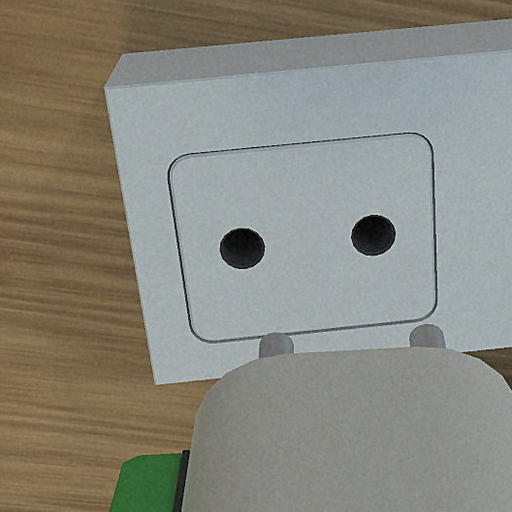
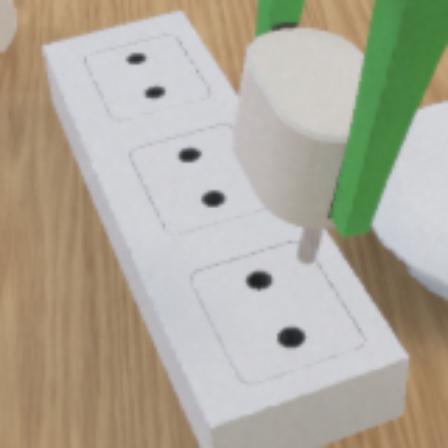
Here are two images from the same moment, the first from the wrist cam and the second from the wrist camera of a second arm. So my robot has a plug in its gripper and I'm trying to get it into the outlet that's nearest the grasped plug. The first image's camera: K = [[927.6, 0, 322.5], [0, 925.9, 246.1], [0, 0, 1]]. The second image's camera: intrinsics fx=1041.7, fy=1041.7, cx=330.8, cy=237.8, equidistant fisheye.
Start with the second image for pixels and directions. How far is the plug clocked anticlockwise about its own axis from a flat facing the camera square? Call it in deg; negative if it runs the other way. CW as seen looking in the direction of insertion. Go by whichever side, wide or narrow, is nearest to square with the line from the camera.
+32
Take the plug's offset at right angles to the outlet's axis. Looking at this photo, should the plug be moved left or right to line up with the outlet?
It should be moved left.
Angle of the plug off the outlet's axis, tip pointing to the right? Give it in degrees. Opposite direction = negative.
-10
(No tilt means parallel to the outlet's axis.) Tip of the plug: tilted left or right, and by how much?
Left by 10°
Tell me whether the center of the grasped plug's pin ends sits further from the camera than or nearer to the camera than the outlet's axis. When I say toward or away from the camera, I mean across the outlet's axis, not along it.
further
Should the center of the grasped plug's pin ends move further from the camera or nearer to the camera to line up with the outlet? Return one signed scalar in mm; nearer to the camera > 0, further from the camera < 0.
+5
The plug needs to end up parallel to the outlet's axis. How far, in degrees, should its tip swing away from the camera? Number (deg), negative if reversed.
-1
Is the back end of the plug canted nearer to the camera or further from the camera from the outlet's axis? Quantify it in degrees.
nearer, 1 degree
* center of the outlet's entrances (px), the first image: x=308, y=242
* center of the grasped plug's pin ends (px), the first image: x=351, y=339
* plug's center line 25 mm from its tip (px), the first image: x=359, y=489
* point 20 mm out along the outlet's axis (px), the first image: x=319, y=304
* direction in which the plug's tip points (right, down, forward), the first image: [-0.01, -0.54, 0.84]
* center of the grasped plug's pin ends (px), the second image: x=288, y=227
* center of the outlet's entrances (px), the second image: x=274, y=308
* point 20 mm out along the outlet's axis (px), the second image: x=272, y=245
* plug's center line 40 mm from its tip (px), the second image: x=322, y=80
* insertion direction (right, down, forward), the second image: [-0.01, 0.72, 0.70]
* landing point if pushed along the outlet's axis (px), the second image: x=290, y=290
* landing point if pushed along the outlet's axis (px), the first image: x=336, y=273
